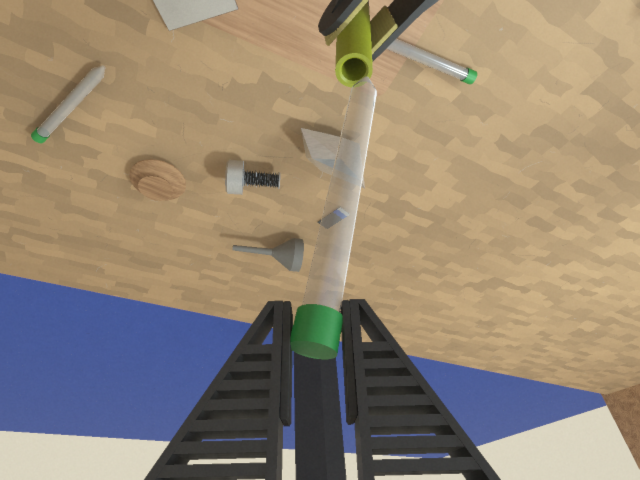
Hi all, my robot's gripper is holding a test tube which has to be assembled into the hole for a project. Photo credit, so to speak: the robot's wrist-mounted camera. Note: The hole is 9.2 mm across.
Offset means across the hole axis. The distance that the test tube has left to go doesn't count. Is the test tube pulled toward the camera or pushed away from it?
pulled
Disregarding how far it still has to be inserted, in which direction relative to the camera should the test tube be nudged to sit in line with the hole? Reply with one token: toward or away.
away
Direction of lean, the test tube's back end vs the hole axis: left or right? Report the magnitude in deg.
8° left
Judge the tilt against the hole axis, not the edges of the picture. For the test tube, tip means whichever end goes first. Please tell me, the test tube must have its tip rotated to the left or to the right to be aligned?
To the left.
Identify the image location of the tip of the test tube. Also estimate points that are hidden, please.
(366, 79)
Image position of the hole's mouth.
(353, 70)
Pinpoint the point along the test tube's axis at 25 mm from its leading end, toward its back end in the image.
(356, 127)
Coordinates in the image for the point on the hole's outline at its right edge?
(366, 70)
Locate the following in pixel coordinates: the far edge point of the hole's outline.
(354, 82)
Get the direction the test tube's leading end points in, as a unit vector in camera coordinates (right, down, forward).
[0.18, -0.81, 0.55]
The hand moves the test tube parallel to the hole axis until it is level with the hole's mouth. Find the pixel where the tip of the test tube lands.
(365, 59)
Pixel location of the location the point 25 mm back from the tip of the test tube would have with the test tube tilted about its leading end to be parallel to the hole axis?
(368, 127)
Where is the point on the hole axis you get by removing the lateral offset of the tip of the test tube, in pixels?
(354, 90)
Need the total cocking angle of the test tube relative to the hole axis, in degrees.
8
